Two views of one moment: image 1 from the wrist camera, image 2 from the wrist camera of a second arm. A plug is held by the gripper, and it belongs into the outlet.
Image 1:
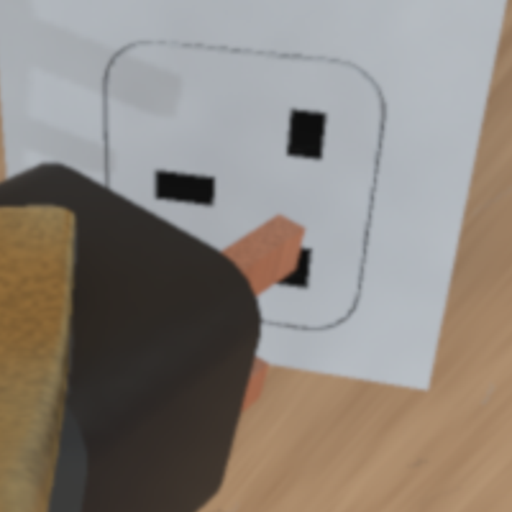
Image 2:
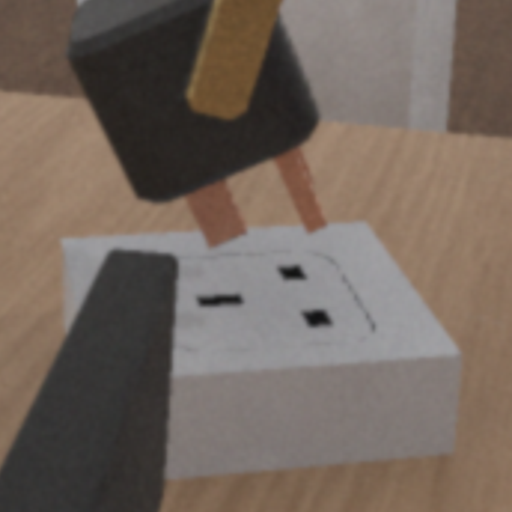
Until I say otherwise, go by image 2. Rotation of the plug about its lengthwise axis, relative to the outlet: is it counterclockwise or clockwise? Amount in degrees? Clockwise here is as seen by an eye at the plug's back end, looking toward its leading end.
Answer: 8 deg clockwise
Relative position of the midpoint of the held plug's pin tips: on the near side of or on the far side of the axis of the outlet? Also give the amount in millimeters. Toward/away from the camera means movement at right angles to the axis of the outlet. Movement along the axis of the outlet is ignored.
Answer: 3 mm to the near side
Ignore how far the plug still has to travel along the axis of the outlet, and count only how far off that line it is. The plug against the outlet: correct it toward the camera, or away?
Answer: away
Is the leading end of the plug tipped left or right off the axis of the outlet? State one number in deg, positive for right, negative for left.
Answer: 24
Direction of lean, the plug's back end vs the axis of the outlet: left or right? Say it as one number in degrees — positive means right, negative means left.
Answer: -24
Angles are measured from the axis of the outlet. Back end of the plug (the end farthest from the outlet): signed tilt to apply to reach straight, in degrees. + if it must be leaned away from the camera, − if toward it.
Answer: 2°
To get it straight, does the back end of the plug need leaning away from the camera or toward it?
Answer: Away from the camera
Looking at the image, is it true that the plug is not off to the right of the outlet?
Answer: No
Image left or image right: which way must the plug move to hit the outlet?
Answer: Image left
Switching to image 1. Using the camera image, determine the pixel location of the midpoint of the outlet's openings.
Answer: [234, 194]
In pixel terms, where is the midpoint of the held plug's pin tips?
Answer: [213, 275]
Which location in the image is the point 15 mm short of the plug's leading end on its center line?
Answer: [143, 322]
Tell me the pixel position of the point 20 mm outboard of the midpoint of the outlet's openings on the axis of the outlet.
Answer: [206, 268]
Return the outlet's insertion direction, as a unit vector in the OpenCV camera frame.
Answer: [0.25, -0.55, 0.80]
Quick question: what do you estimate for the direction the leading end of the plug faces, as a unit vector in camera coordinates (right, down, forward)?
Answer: [0.62, -0.39, 0.68]
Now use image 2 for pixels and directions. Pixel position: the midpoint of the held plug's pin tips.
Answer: [264, 223]
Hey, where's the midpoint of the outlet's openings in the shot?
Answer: [257, 297]
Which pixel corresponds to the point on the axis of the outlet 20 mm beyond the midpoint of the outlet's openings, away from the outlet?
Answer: [259, 203]
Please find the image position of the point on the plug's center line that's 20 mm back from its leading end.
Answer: [222, 132]
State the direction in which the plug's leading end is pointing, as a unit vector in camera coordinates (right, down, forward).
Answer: [0.39, 0.83, 0.39]
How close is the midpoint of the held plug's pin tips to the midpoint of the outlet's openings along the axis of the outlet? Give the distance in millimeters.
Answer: 17 mm
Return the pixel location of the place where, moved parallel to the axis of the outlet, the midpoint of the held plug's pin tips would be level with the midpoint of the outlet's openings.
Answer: [262, 304]
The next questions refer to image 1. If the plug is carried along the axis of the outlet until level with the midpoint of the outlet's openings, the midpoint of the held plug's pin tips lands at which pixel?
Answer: [236, 212]
